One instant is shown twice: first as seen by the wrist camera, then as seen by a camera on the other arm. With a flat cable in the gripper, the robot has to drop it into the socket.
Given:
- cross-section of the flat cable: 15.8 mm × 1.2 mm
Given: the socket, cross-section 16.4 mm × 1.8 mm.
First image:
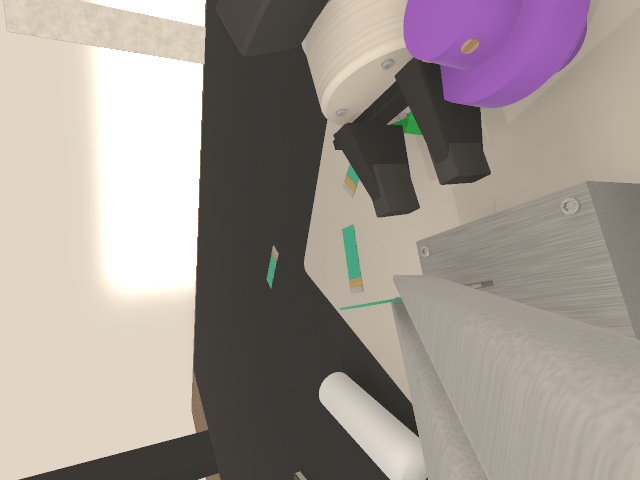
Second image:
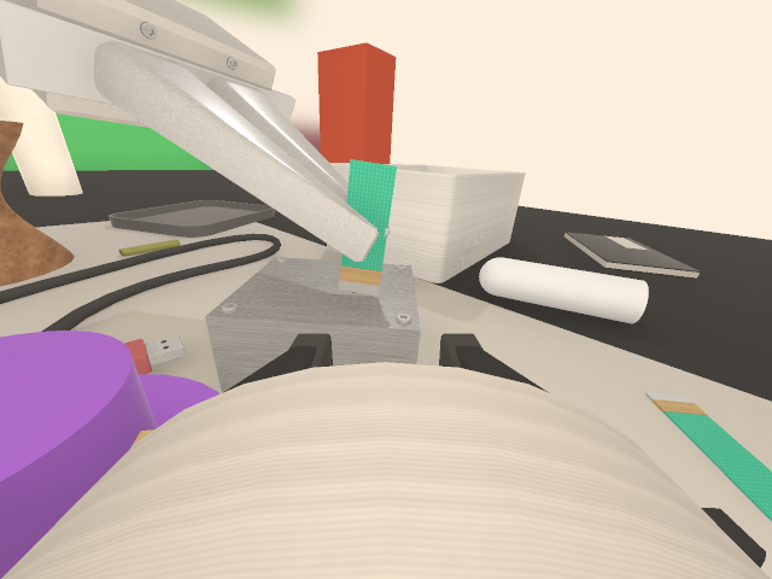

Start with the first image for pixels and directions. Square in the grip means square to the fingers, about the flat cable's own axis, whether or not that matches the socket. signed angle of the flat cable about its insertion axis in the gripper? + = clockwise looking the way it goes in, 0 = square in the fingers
-27.0°
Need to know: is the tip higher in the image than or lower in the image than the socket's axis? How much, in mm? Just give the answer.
Lower, 0.1 mm
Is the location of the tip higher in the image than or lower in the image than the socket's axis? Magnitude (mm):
Lower, 0.1 mm
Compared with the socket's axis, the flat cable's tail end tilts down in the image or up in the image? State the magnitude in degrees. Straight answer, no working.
Down, 1.6°
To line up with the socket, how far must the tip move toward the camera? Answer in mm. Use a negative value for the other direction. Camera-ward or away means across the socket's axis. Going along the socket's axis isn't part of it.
2.5
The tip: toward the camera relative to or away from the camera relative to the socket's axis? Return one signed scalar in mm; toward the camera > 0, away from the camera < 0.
-2.5
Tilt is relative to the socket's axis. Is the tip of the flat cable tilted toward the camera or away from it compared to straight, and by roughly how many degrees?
Toward the camera, 4.8°
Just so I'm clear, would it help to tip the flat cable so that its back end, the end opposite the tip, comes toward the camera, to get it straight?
Yes
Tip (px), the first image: (465, 287)
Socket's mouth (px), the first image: (474, 286)
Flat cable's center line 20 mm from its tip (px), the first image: (421, 295)
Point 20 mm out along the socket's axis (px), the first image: (432, 291)
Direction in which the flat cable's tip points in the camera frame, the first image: [0.92, -0.07, 0.39]
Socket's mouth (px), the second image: (352, 295)
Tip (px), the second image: (358, 292)
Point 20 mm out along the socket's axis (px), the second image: (353, 247)
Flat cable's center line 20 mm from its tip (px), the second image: (364, 243)
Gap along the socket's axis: 1.8 mm
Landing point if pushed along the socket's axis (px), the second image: (358, 296)
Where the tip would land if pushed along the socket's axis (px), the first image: (468, 287)
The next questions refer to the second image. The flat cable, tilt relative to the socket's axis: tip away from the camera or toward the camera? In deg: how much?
Toward, 0.9°
